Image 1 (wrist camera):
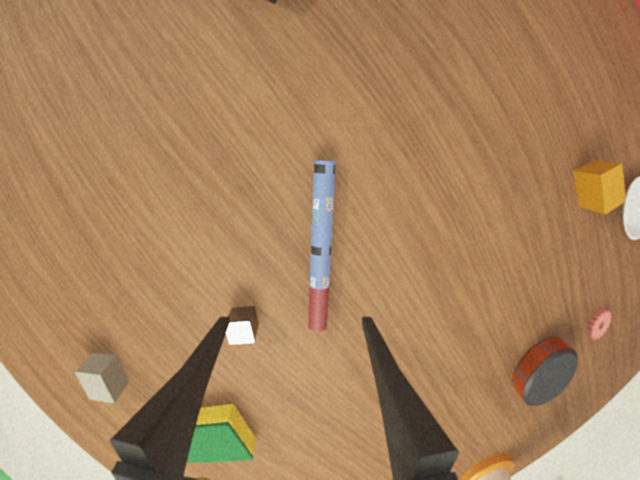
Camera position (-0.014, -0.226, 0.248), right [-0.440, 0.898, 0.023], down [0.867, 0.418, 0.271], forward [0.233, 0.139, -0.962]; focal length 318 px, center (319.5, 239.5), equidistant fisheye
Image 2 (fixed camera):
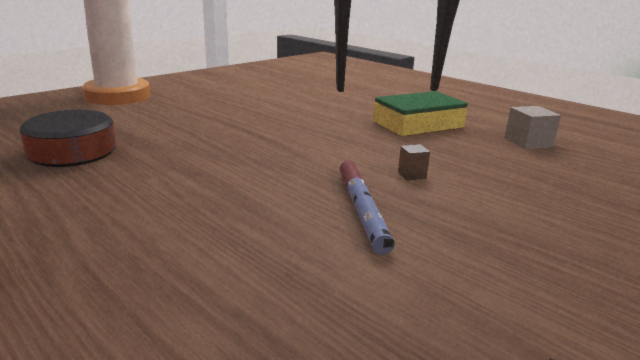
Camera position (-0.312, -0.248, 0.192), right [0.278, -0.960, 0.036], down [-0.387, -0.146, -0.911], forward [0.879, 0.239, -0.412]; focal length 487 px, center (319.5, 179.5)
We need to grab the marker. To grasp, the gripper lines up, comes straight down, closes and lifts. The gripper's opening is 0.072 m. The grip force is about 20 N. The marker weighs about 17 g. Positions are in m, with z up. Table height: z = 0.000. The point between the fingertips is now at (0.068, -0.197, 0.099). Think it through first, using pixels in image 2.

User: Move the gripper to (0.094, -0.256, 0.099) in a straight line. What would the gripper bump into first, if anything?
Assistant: Path of the gripper's tip: (387, 90) to (465, 90)
Height above the table: 0.099 m to 0.099 m
Nothing is in the way.
Answer: Nothing
